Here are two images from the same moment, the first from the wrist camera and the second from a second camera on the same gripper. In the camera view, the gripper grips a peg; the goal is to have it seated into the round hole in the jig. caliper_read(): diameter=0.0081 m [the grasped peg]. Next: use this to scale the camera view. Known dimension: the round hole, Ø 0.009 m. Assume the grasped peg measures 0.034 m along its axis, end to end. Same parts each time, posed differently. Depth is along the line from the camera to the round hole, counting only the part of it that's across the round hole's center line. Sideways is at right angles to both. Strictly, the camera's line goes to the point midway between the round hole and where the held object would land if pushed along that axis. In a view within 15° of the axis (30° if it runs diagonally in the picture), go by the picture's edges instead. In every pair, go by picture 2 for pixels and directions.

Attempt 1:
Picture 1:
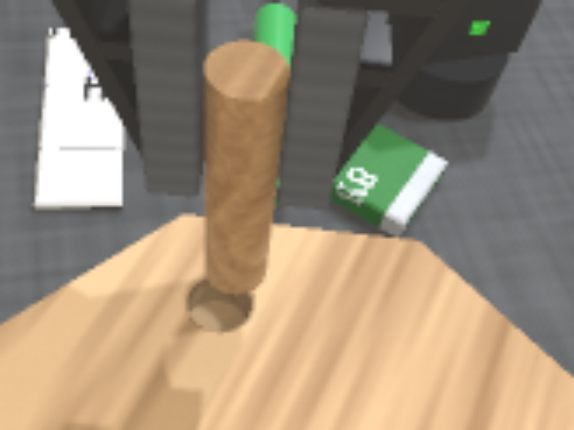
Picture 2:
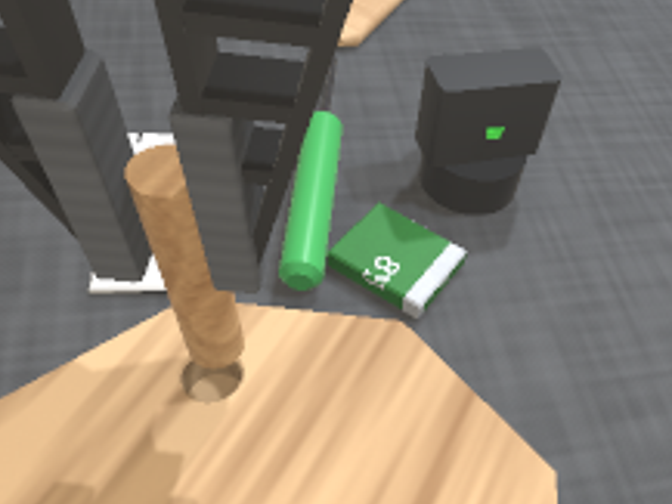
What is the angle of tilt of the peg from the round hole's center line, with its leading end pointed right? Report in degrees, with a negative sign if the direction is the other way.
+2
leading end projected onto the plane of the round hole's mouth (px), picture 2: (222, 371)

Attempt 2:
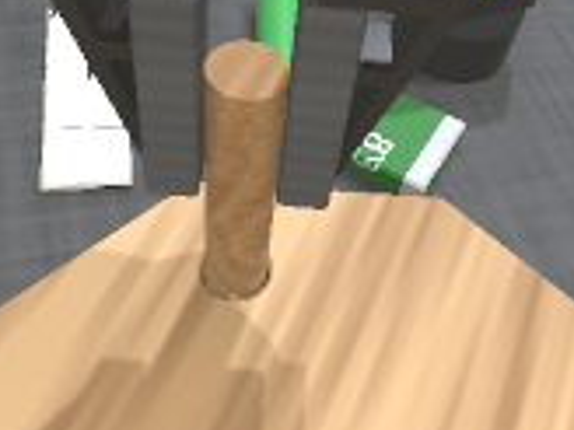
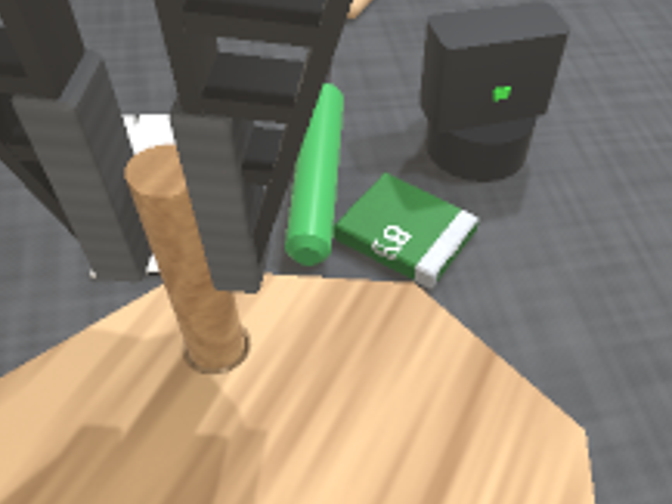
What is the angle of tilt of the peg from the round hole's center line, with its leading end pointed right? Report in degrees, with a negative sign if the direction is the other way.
0
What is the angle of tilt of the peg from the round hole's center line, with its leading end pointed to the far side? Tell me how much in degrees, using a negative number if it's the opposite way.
0
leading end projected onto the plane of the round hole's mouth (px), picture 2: (216, 345)
